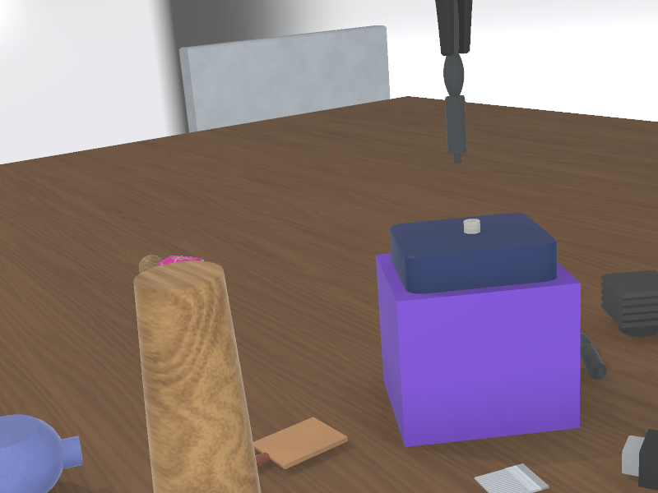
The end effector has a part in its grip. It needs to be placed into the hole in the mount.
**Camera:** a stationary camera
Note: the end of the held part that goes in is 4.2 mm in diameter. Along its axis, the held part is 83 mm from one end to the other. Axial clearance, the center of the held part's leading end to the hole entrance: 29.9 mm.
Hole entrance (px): (471, 220)
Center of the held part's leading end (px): (457, 162)
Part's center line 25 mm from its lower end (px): (455, 114)
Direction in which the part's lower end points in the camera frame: [0.08, 0.96, 0.28]
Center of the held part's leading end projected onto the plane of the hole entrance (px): (459, 218)
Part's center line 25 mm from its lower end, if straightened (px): (456, 114)
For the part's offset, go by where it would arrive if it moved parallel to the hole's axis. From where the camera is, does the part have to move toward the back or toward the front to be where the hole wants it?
front
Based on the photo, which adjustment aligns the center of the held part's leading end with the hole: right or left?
Right
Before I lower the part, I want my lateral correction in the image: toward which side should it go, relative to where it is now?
The right.
